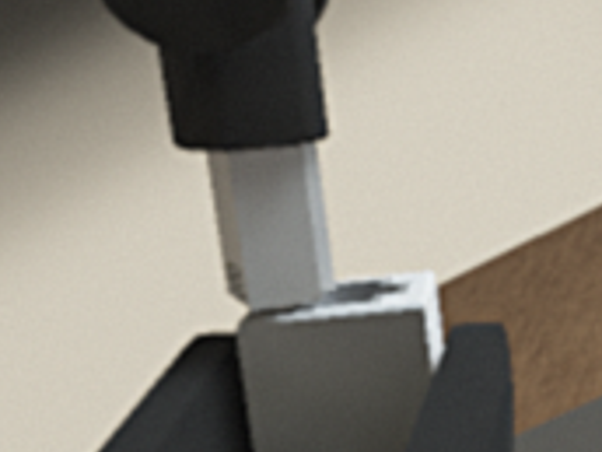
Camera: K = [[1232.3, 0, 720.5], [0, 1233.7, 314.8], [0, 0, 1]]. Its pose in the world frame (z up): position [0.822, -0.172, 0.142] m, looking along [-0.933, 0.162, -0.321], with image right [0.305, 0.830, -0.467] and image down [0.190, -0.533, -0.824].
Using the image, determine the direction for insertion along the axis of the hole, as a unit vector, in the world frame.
[0.00, -0.43, -0.90]

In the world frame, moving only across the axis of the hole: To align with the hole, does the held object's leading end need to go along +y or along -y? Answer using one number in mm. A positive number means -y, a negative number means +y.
-5.8

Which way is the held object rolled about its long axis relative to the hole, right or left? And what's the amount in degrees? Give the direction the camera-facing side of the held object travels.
Right, 21°

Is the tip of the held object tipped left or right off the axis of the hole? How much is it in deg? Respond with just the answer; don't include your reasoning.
0°

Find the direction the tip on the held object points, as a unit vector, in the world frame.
[0.00, -0.43, -0.90]

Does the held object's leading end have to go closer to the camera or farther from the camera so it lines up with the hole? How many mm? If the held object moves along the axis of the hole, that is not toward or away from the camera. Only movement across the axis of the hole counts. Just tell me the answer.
Farther, 2.3 mm

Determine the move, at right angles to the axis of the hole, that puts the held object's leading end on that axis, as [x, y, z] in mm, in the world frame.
[-2.5, 5.8, -2.8]

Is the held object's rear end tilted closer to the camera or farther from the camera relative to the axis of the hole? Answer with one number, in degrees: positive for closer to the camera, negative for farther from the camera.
0

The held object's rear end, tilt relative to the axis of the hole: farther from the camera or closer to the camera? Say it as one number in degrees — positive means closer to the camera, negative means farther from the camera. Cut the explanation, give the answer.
0

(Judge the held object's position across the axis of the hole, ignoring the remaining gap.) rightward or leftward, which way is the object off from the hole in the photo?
leftward

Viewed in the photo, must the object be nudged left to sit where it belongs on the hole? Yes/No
No

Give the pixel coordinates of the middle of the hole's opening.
(342, 293)

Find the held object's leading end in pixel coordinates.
(273, 298)

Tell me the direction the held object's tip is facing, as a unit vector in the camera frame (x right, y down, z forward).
[0.06, 0.97, 0.22]

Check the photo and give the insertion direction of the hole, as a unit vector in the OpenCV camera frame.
[0.06, 0.97, 0.22]

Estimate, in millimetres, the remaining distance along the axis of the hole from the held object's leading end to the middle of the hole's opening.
0.8 mm

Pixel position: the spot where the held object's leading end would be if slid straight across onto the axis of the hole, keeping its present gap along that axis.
(341, 286)

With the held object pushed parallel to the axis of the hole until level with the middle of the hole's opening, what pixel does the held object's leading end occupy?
(274, 306)
